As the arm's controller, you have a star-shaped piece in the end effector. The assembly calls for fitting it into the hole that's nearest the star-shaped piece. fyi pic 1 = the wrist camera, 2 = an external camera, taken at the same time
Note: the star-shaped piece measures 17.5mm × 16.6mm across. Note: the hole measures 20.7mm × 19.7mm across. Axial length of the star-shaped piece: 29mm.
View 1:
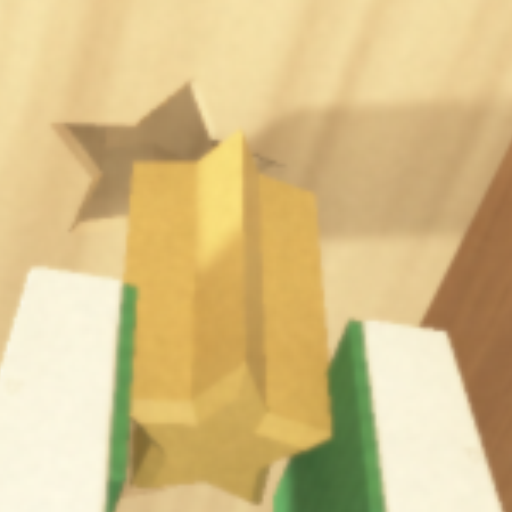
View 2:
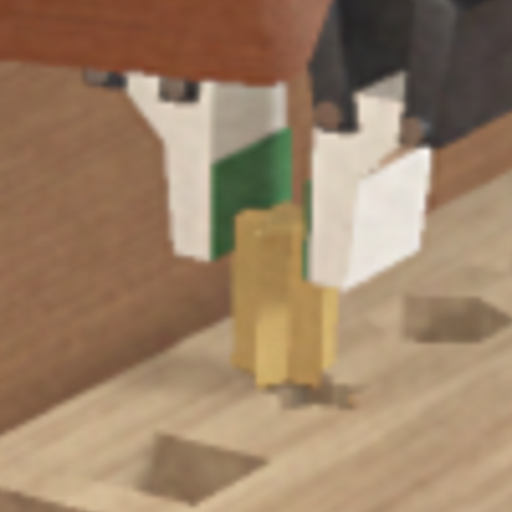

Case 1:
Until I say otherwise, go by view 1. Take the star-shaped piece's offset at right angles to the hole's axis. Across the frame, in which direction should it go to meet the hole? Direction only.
left
